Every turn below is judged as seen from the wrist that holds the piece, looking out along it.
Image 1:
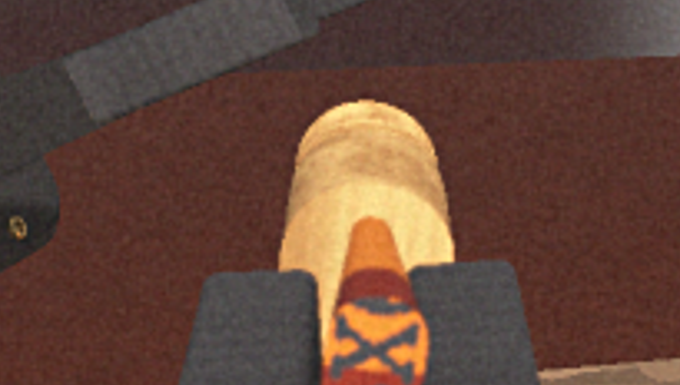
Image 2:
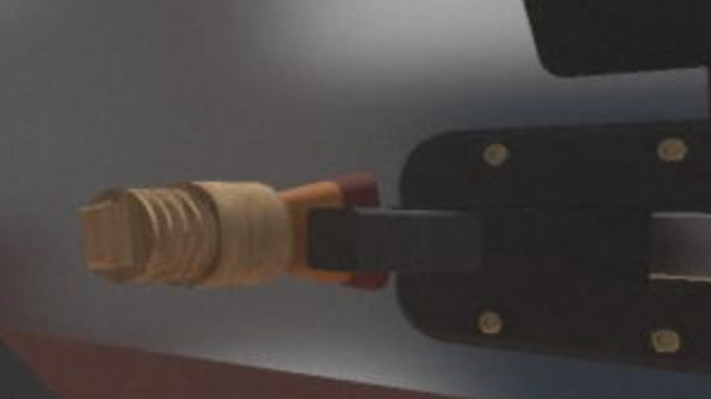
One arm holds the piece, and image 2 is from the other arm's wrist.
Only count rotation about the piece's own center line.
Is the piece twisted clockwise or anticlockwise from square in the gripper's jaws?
Clockwise
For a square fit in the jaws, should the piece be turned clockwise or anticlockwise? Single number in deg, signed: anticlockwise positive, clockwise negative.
9
